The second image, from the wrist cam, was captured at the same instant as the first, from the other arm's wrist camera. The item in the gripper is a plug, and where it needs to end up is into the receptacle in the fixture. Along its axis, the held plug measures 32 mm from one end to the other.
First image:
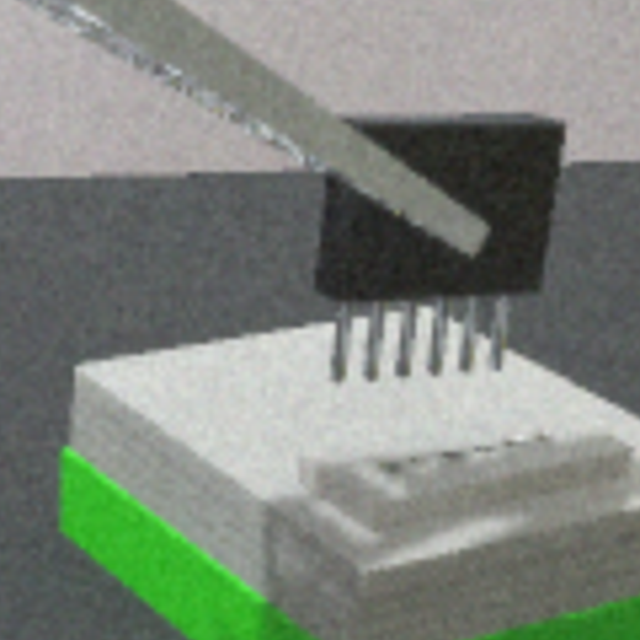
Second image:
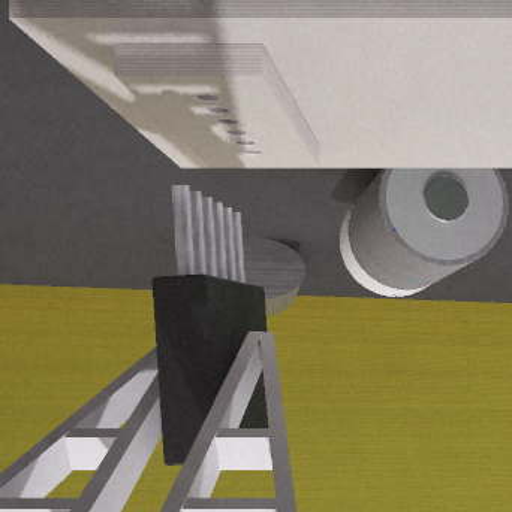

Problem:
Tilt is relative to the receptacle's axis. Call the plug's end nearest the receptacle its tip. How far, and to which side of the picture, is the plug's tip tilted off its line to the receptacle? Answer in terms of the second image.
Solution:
5° to the left
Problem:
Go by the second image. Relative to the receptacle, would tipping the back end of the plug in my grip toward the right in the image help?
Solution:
No
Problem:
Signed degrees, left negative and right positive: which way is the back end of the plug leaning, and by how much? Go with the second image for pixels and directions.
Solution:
+5°
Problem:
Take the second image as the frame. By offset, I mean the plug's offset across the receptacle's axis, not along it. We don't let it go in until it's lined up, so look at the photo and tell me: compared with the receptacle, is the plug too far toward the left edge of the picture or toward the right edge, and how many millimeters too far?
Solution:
Toward the left edge, 2.8 mm
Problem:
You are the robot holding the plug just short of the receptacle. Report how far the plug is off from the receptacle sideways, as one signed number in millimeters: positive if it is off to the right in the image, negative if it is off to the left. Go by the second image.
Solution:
-2.8 mm
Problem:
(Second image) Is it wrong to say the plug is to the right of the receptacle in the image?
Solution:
Yes
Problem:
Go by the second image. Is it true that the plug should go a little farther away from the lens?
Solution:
Yes
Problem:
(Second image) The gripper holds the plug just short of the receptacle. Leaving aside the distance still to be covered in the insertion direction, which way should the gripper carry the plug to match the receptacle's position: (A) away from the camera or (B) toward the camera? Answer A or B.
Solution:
A
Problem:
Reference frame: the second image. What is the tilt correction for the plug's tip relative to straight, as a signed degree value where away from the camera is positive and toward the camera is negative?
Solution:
+4°
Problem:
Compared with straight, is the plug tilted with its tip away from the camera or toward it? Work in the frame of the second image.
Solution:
It's tilted with its tip toward the camera.
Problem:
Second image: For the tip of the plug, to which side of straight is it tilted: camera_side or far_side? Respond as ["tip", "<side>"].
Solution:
["tip", "camera_side"]
